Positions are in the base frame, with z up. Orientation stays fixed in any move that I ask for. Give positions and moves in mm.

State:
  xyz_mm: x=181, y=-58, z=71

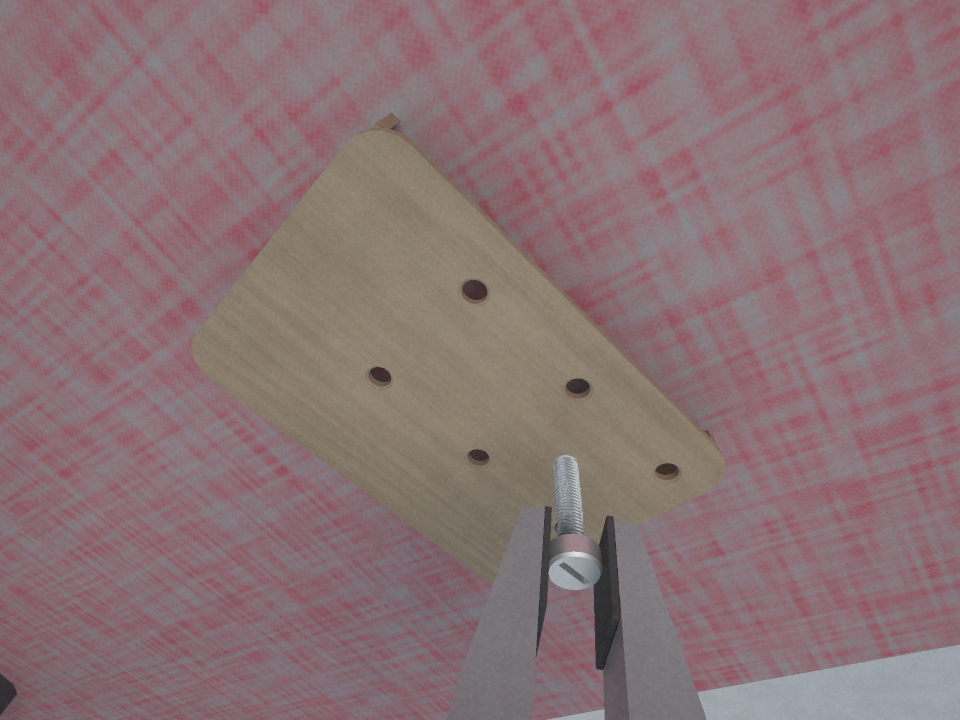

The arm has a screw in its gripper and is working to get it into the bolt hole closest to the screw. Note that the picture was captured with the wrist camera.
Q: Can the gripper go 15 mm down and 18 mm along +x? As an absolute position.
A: x=199, y=-58, z=56
